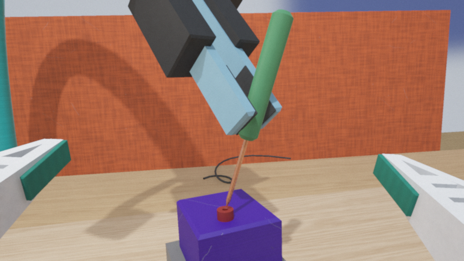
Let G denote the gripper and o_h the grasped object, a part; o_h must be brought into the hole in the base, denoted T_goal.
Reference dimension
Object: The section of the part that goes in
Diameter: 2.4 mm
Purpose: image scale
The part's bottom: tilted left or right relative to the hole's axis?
Left
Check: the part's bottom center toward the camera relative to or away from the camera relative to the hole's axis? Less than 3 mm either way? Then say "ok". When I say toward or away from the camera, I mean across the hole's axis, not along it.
ok
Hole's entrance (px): [225, 209]
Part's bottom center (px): [226, 206]
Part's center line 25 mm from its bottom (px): [240, 160]
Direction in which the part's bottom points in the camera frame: [-0.27, 0.95, 0.15]
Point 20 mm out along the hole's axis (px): [223, 171]
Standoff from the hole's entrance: 1.7 mm
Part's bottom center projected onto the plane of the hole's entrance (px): [226, 209]
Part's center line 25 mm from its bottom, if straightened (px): [224, 158]
